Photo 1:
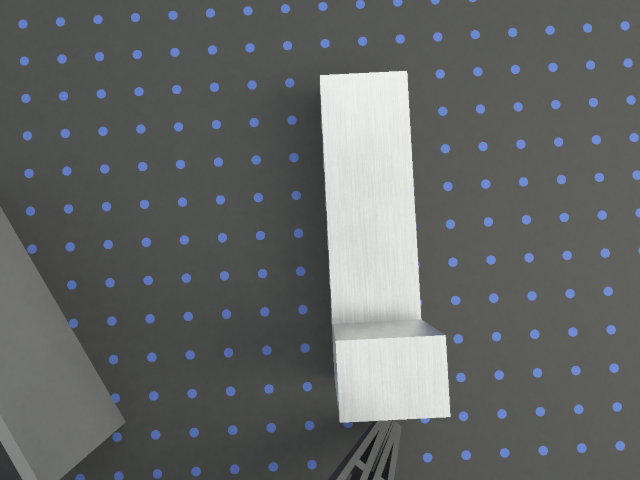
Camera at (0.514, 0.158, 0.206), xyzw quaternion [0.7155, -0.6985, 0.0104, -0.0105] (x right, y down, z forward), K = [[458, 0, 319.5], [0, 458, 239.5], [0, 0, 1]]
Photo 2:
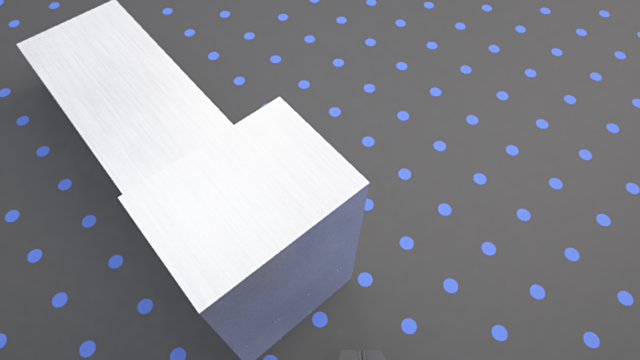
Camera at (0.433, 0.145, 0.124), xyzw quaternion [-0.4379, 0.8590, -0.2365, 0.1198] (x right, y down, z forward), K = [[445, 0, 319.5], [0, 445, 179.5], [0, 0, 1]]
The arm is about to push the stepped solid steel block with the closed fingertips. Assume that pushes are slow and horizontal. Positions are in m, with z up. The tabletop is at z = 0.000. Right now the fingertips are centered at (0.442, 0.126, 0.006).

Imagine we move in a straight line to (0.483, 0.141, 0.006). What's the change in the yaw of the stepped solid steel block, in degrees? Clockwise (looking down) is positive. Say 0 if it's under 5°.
8
